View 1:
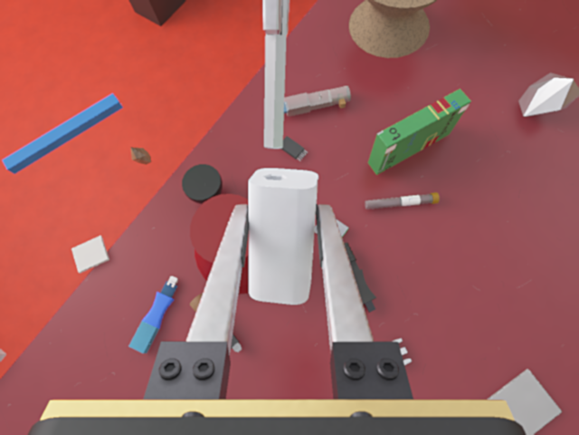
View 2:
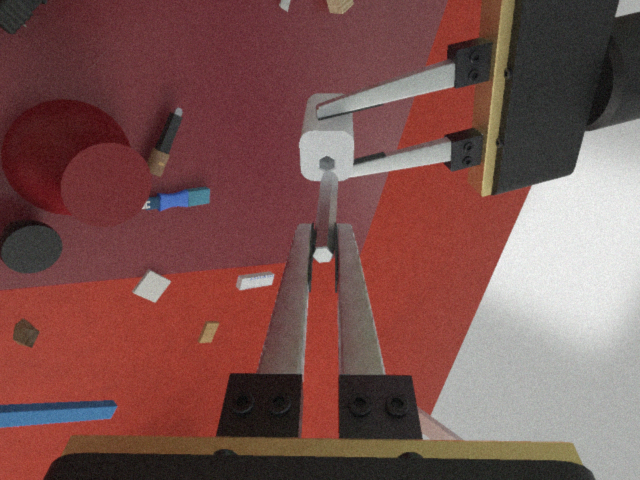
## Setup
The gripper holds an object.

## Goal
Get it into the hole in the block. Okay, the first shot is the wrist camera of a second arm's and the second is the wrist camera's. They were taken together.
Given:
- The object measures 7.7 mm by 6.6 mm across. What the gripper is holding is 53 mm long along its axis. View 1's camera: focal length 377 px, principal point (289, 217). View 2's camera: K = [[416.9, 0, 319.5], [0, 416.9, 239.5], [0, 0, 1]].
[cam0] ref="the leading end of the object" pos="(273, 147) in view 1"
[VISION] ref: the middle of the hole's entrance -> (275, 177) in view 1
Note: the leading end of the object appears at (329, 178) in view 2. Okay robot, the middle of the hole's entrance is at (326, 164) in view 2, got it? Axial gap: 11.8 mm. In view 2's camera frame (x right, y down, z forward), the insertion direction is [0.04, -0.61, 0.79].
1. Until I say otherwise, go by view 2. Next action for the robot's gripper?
Roll the object 21.2° counterclockwise, as seen from its back end. Move the object 2 mm left and 1 mm to the near side. Then slide it straight in.
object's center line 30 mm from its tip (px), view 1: (275, 58)
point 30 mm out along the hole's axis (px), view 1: (277, 94)
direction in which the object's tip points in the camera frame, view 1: [-0.04, 0.93, 0.37]
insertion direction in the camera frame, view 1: [-0.04, 0.92, 0.39]
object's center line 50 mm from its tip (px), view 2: (323, 250)
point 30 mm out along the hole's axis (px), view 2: (324, 199)
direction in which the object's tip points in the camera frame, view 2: [0.06, -0.61, 0.79]
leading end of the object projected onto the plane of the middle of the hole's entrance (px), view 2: (330, 165)
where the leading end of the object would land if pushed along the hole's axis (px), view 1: (272, 178)
